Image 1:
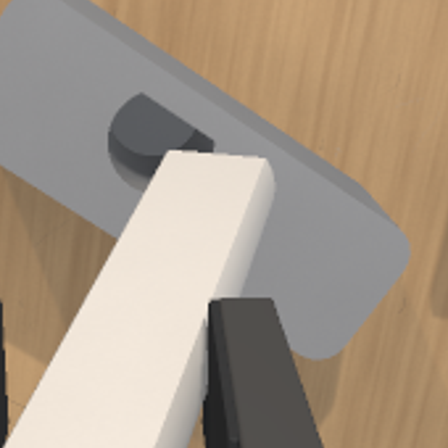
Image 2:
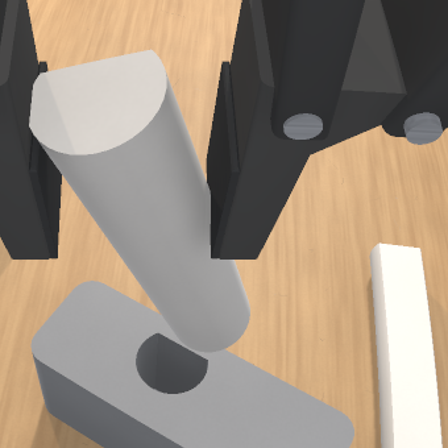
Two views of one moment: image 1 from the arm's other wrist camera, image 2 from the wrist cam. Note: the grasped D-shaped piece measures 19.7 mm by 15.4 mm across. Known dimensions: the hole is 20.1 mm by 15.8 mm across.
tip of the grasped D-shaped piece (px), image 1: [216, 184]
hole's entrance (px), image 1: [160, 142]
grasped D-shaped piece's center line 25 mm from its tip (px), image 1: [183, 256]
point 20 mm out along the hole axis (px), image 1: [166, 166]
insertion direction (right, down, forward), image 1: [0.00, -0.36, 0.93]
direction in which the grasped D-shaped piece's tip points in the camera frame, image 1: [0.27, -0.54, 0.80]
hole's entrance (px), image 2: [172, 361]
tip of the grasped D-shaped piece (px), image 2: [210, 313]
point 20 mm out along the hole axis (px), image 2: [175, 323]
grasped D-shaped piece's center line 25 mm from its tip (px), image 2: [190, 274]
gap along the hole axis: 27 mm
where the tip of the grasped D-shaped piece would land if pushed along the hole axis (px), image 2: [201, 366]
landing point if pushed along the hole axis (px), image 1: [203, 151]

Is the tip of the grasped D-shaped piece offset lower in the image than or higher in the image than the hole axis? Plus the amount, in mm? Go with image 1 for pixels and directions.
2 mm lower

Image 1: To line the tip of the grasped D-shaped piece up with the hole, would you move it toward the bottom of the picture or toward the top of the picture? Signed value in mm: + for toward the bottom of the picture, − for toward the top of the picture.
-2

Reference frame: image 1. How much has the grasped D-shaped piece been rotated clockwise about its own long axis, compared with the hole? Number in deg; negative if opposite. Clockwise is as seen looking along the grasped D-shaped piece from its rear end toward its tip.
-33

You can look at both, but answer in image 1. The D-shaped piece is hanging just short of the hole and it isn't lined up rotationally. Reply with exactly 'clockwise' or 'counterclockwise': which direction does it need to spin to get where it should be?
clockwise

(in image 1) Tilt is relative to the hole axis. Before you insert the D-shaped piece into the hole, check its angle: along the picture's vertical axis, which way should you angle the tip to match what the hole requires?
Down

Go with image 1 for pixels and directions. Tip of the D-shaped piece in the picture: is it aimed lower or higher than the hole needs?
higher

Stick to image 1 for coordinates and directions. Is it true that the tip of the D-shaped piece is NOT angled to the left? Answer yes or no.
yes

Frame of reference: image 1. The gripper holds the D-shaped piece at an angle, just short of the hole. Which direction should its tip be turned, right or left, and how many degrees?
Left, 16 degrees

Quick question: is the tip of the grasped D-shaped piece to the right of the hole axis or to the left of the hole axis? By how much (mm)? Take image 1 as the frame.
8 mm right

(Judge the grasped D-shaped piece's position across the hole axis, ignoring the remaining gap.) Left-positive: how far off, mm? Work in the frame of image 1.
-8 mm
